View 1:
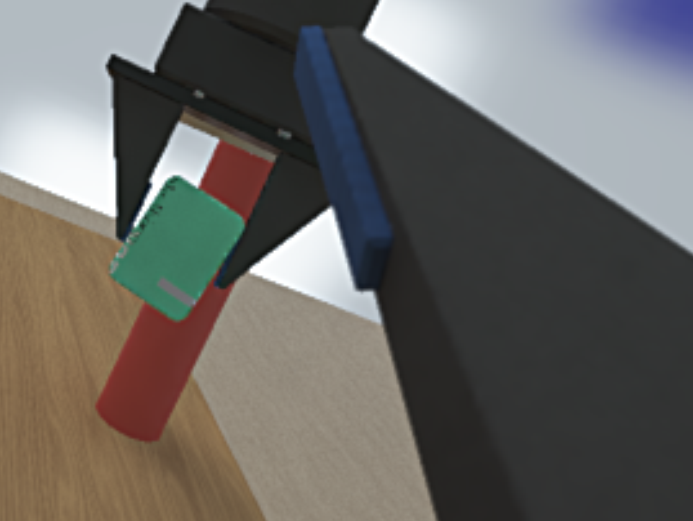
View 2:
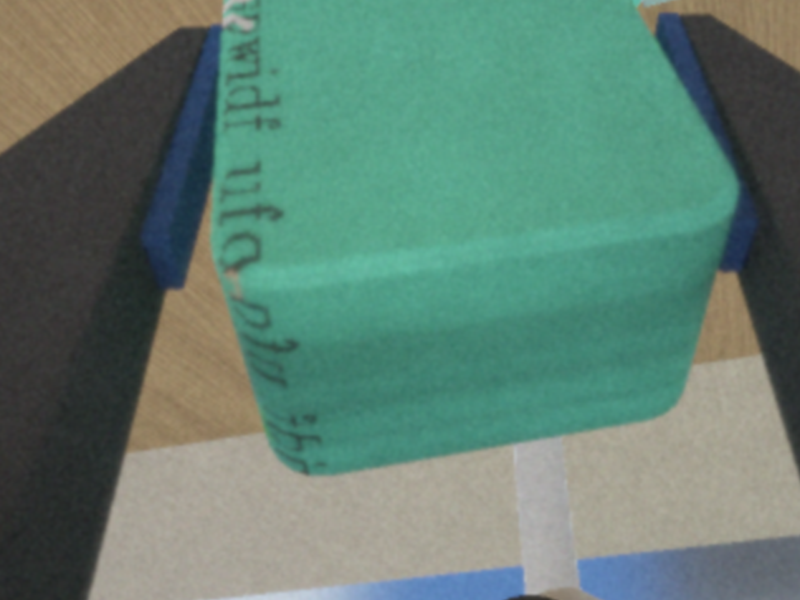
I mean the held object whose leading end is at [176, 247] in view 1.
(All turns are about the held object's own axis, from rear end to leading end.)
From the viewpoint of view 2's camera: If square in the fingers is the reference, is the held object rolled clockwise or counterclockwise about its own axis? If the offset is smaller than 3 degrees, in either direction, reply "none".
counterclockwise
